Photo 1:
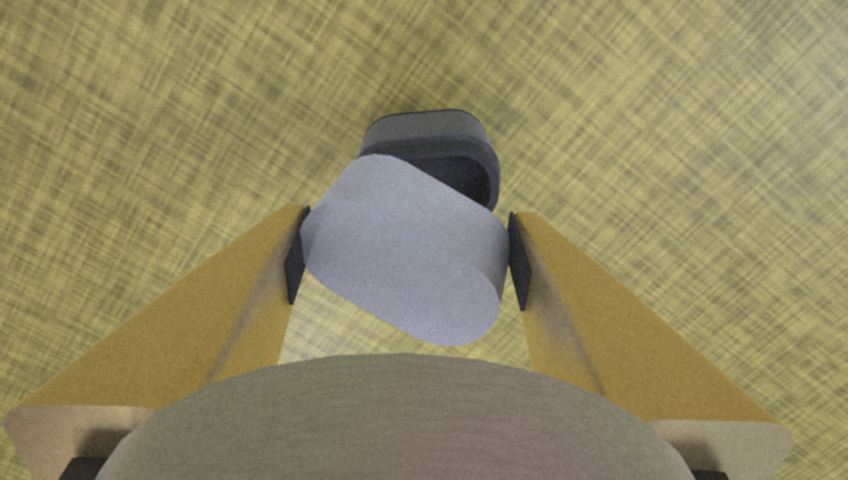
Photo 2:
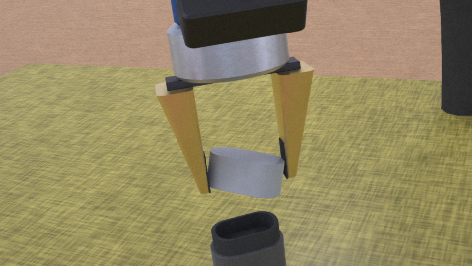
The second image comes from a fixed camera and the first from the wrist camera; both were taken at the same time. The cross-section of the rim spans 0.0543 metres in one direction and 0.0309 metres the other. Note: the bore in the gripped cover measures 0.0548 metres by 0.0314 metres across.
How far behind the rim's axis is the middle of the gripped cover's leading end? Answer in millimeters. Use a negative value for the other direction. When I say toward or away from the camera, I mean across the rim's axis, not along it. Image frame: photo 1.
-3.5
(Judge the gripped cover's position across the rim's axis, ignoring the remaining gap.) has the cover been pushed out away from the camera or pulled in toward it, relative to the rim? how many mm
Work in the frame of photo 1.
pulled in toward the camera, 3.5 mm
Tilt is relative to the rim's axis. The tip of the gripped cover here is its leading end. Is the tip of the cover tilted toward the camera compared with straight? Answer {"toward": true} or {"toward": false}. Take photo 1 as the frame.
{"toward": true}
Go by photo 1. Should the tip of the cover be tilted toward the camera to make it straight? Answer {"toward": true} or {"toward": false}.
{"toward": false}
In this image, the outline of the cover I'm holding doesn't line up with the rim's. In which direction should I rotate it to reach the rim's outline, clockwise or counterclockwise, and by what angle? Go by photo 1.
Counterclockwise, 32.5°.
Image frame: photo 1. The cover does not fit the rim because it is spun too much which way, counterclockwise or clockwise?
clockwise
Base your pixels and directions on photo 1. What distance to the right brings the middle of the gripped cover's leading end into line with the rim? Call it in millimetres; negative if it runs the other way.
+2.1
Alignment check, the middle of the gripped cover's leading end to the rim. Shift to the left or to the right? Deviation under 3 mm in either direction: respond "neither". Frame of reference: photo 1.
neither
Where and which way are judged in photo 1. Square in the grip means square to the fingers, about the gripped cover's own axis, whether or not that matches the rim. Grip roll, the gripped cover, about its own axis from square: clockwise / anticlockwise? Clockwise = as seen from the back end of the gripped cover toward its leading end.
Clockwise
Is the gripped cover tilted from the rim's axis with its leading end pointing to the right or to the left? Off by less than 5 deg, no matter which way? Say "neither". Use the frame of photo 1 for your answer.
Right
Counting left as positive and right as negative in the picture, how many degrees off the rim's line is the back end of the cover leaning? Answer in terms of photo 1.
15.8°
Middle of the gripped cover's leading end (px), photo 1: [421, 224]
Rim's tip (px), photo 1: [426, 193]
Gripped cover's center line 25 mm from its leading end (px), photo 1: [397, 276]
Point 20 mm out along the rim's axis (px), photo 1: [427, 214]
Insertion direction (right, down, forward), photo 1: [0.00, -0.42, 0.91]
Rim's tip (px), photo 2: [244, 225]
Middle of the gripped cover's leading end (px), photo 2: [243, 188]
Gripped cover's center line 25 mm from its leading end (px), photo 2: [247, 156]
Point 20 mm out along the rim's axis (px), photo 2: [242, 204]
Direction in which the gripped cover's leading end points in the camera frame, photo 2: [-0.11, 0.97, 0.20]
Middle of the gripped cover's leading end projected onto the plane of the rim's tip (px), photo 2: [248, 227]
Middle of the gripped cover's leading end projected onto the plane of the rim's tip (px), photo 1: [420, 184]
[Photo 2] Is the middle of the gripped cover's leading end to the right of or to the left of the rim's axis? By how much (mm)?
Right, 2.7 mm
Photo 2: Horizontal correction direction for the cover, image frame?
left
